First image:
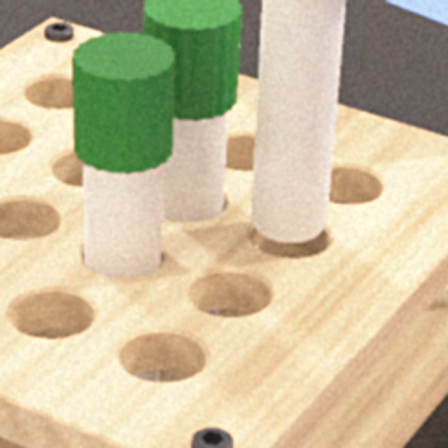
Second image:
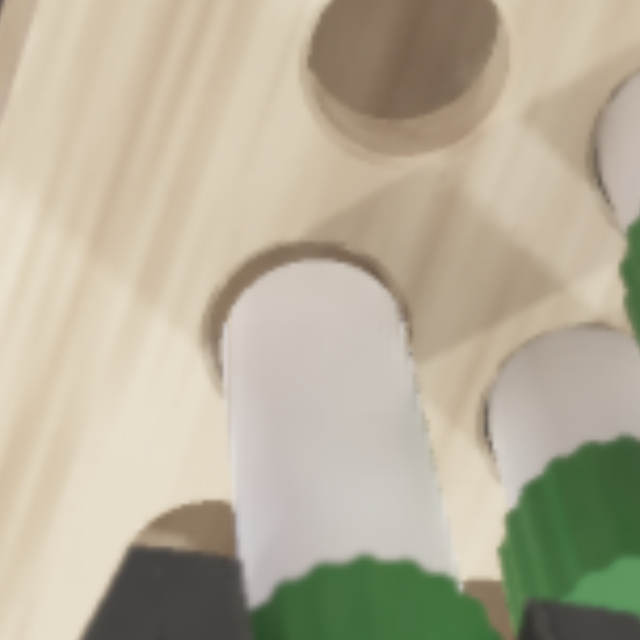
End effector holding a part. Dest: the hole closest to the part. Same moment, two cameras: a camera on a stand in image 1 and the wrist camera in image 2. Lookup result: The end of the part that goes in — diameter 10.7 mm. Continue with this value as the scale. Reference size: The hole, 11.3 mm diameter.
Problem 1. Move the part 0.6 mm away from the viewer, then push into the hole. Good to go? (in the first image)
Yes. It's already straight, so go ahead.
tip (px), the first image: [288, 224]
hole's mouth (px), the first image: [290, 234]
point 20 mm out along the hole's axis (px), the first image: [299, 109]
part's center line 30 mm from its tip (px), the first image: [302, 28]
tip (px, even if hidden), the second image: [313, 341]
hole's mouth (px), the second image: [305, 337]
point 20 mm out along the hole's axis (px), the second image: [326, 486]
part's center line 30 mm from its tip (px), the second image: [349, 580]
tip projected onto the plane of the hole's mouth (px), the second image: [311, 326]
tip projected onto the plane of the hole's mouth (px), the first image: [287, 236]
